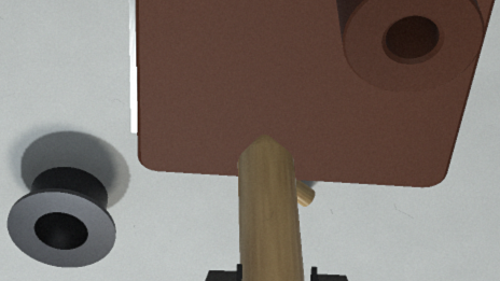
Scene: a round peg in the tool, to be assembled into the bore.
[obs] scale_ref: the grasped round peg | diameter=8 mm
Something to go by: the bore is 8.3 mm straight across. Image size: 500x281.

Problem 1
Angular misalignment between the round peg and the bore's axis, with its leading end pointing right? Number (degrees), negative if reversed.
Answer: -1

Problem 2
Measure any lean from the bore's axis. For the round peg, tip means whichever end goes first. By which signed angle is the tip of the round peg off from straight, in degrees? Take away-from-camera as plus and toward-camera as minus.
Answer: -2°

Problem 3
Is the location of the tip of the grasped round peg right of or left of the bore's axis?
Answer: Left

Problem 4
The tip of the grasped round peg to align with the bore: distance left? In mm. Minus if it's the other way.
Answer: -23.8

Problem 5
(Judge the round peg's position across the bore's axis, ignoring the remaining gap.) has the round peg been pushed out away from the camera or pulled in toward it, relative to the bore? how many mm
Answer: pushed out away from the camera, 0.9 mm

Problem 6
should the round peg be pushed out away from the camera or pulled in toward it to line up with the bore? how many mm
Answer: pulled in toward the camera, 0.9 mm

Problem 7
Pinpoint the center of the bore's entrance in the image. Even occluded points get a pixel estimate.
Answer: [412, 40]

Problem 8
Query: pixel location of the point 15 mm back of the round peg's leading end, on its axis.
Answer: [268, 217]

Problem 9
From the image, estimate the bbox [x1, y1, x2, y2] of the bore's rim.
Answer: [386, 18, 440, 61]

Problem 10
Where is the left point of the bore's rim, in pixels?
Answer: [386, 43]

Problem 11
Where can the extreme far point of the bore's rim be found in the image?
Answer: [414, 60]

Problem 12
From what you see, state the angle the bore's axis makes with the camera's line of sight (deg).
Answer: 36 degrees

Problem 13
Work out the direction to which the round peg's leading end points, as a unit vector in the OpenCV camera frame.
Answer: [0.06, -0.63, 0.78]

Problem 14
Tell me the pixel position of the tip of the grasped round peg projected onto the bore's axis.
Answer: [432, 117]

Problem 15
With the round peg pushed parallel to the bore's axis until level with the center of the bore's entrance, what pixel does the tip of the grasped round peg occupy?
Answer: [263, 64]

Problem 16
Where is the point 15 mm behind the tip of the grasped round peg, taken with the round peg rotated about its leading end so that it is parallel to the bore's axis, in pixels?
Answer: [265, 215]
